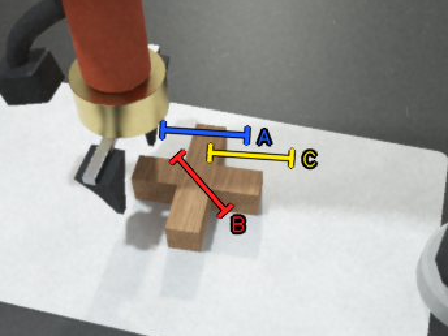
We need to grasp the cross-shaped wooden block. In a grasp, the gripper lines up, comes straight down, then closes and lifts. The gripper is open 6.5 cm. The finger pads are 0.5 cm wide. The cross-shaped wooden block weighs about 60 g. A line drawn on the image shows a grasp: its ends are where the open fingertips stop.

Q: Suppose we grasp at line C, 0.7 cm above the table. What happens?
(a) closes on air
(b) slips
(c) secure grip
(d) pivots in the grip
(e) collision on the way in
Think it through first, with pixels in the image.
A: Open fingertips: (210, 152) and (291, 158)
Way in: a finger hits the cross-shaped wooden block at (208, 140).
Answer: e
